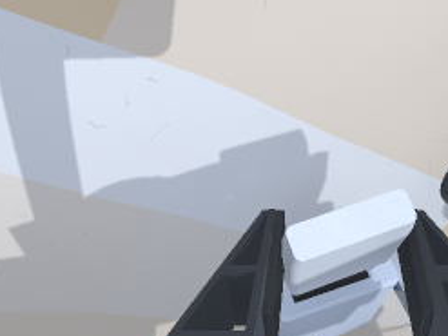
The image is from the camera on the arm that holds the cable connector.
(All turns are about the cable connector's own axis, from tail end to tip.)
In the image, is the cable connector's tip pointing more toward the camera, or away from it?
away
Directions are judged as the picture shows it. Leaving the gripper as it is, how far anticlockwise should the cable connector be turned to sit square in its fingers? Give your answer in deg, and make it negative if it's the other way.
-22
